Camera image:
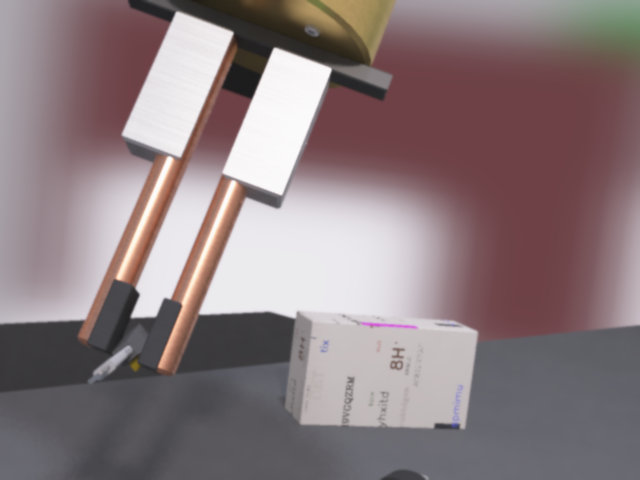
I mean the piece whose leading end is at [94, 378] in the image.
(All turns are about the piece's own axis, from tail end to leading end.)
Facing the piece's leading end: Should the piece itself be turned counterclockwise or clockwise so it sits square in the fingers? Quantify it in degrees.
30.5° counterclockwise
